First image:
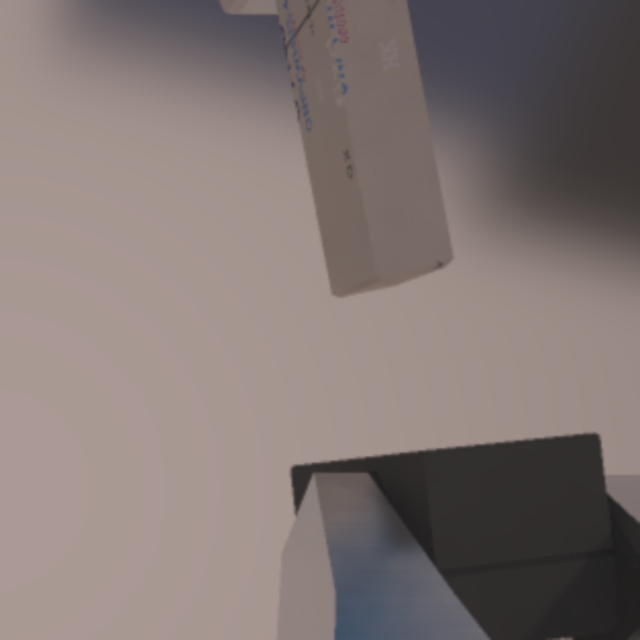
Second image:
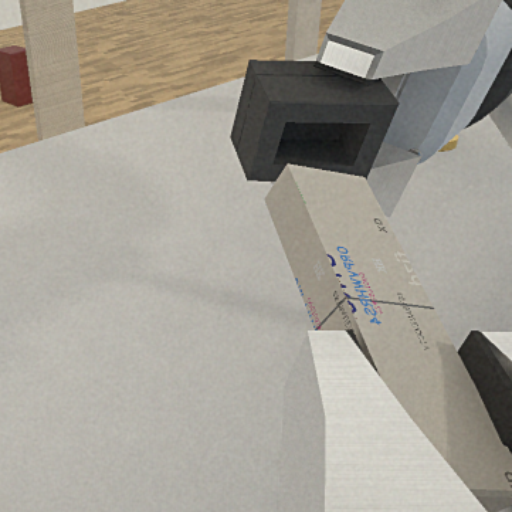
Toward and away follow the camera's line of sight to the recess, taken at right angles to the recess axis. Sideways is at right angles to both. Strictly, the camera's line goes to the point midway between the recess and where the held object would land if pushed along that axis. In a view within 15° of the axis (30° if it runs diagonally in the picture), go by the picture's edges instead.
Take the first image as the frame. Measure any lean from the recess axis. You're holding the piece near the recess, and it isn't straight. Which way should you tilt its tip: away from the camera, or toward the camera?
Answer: toward
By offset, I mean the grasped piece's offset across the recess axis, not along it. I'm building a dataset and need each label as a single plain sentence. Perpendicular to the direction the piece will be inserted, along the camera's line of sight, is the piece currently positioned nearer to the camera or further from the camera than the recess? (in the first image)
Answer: It is positioned further from the camera.
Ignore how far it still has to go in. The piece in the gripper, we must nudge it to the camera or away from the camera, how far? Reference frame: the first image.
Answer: To the camera, 11.3 mm.
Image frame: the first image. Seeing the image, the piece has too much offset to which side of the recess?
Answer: The left
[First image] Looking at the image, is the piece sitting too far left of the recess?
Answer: Yes
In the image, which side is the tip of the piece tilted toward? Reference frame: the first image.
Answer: Right
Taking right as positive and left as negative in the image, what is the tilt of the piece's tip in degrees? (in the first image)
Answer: 4°
